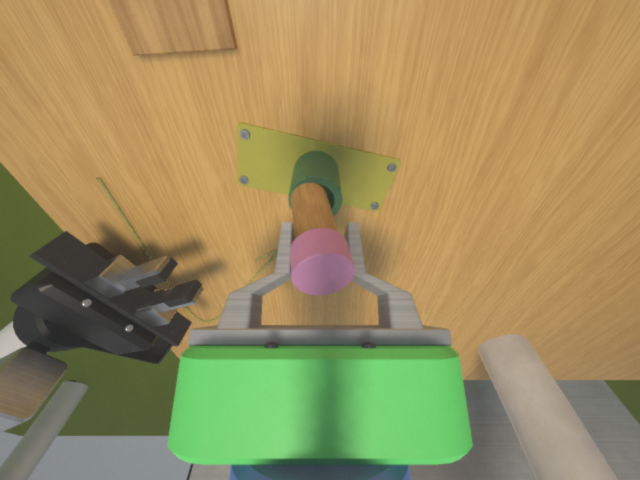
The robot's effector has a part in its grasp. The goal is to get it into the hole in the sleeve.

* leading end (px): (309, 199)
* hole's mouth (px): (315, 201)
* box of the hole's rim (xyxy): [296, 184, 334, 216]
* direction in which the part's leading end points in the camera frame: [-0.14, -0.66, 0.74]
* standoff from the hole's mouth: 2 mm
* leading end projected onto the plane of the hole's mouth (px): (309, 196)
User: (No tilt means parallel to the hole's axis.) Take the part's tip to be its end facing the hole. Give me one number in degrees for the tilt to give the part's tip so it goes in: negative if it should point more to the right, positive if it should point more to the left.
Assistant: -8°
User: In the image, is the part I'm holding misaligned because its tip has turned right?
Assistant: No
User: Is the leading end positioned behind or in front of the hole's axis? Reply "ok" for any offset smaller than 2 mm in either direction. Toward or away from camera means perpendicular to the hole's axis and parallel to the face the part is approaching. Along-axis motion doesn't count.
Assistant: in front
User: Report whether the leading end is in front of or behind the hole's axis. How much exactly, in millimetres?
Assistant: in front, 3 mm
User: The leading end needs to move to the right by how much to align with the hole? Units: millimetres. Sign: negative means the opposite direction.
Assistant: 4
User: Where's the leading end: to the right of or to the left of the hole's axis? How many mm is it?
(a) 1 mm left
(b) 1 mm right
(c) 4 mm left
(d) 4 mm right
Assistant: c
